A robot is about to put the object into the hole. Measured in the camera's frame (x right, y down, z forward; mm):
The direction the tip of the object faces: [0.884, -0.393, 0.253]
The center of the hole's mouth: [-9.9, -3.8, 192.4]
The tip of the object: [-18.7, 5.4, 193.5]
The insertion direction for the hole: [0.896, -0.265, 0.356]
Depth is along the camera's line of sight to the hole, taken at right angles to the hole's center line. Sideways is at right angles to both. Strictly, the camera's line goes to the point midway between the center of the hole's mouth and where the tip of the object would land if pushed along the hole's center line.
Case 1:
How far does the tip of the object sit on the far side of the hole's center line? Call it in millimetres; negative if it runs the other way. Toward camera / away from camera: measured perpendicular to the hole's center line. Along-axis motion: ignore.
4.8
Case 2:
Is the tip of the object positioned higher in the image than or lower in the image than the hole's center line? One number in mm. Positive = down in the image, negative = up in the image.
6.5
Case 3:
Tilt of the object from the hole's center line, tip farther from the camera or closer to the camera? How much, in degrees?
closer, 6 deg
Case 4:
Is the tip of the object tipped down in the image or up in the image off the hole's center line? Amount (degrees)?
up, 7 deg
